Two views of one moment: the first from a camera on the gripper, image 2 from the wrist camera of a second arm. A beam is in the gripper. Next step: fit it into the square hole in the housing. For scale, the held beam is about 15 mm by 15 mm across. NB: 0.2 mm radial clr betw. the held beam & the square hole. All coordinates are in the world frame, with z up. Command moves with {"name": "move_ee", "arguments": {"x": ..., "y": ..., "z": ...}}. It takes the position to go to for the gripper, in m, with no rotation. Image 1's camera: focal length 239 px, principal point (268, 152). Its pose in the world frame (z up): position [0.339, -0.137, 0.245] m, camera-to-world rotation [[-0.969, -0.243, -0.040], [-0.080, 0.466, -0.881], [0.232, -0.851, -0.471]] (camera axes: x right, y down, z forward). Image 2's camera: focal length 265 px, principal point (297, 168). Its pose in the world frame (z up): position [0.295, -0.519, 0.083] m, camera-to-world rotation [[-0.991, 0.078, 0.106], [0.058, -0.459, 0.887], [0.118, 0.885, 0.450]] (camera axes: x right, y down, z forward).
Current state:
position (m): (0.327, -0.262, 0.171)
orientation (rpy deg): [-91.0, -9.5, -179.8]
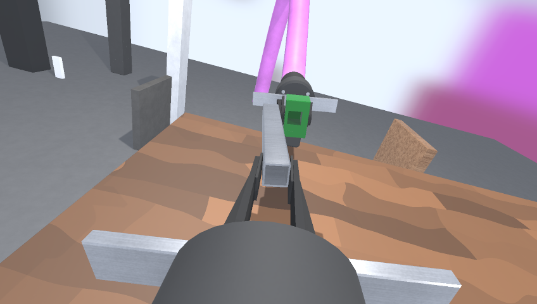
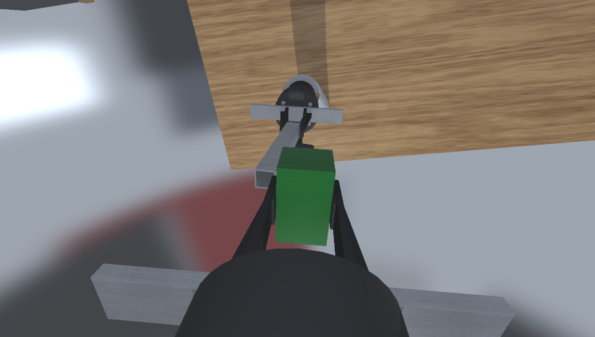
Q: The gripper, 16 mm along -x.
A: {"name": "move_ee", "arguments": {"x": 0.311, "y": -0.262, "z": 0.171}}
